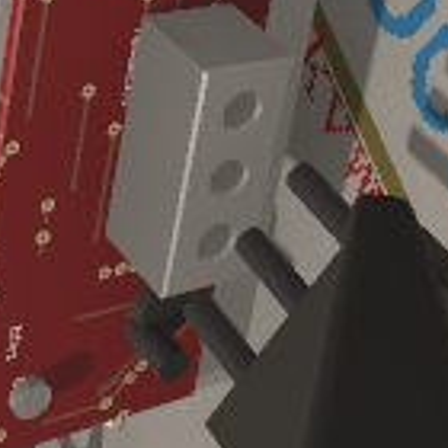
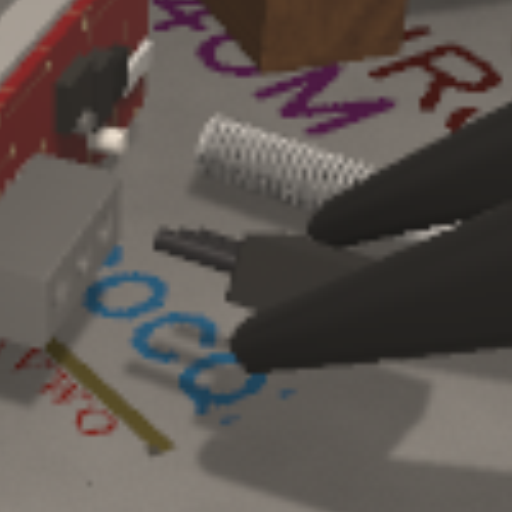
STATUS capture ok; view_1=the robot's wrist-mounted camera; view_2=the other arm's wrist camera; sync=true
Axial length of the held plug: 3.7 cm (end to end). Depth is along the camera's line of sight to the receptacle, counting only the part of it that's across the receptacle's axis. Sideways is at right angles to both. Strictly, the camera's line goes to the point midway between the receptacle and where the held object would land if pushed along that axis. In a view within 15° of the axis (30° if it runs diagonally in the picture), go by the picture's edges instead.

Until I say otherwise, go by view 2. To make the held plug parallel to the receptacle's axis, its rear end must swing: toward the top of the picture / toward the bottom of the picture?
up
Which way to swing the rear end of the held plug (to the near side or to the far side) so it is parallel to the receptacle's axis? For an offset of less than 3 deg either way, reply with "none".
far side
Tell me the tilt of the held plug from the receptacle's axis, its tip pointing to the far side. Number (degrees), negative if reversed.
4
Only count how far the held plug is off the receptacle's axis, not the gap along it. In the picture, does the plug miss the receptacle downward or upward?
It misses upward in the picture.
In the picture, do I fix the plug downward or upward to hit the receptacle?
Fix it downward in the picture.
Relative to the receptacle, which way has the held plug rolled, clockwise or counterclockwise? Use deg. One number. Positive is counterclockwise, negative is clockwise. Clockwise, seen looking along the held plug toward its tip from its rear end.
-32
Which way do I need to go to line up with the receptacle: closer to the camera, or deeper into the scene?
Deeper into the scene.
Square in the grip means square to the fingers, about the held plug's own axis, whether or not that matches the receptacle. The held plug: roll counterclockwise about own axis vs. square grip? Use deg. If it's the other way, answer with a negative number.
-32
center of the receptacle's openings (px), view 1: (229, 179)
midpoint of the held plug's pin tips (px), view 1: (248, 240)
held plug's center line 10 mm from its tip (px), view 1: (304, 306)
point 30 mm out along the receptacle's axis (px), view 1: (399, 346)
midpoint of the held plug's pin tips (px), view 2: (179, 239)
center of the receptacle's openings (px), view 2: (84, 260)
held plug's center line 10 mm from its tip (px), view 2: (247, 261)
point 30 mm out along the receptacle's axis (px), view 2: (294, 316)
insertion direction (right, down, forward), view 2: [-0.91, -0.27, 0.32]
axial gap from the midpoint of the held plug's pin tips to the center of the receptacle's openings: 12.6 mm
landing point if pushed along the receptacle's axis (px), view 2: (91, 216)
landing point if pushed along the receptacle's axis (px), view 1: (183, 174)
